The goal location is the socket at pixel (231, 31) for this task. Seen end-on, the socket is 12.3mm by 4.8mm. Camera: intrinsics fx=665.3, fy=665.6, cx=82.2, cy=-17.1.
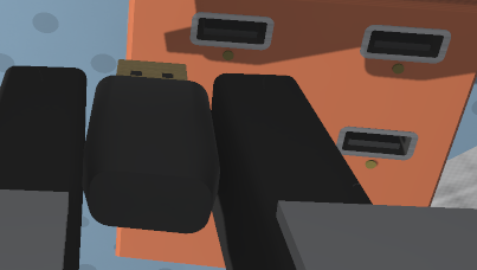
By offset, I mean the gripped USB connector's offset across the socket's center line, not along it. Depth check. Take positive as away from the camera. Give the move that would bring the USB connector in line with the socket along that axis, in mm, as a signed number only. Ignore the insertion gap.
-3.2
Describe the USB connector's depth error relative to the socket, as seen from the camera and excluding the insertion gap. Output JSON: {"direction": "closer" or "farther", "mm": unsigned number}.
{"direction": "farther", "mm": 3.2}
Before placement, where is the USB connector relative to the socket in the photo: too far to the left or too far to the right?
It's too far to the left.
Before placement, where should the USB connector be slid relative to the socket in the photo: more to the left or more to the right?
It should be slid more to the right.
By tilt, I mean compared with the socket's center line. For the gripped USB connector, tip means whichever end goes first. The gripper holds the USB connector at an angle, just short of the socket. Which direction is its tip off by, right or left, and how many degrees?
Left, 2 degrees
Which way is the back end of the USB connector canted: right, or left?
It's canted right.
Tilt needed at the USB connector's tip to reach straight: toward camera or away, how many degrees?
Toward, 11°
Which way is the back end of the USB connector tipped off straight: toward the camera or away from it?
The back end is tipped toward the camera.
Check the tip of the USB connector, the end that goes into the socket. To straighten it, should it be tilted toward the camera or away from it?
Toward the camera
